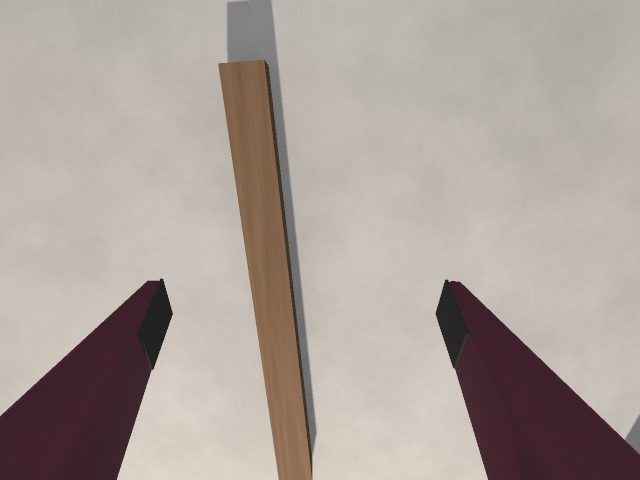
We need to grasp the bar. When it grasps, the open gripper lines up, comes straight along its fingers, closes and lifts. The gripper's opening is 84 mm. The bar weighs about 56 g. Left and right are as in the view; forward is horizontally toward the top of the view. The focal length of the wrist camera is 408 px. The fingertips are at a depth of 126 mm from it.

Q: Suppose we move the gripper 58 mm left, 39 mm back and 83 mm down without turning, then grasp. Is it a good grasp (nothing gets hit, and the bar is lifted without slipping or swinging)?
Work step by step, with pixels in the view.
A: Open fingertips: (115, 297) and (276, 297)
Their height above the table: 8 mm
Way in: a finger hits the bar at (275, 329).
Answer: No

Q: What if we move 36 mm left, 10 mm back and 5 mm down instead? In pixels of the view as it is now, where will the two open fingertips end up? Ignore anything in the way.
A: (65, 318) and (325, 318)

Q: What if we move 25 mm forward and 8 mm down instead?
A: (167, 211) and (439, 213)

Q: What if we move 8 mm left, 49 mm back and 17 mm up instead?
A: (141, 467) and (416, 464)

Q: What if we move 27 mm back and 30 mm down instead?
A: (200, 325) and (411, 325)

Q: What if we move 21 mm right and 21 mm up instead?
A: (224, 329) and (542, 329)

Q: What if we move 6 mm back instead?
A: (170, 313) and (438, 313)

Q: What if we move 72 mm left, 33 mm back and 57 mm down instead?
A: (58, 310) and (242, 310)

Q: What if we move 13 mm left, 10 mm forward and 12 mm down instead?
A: (135, 253) and (391, 254)
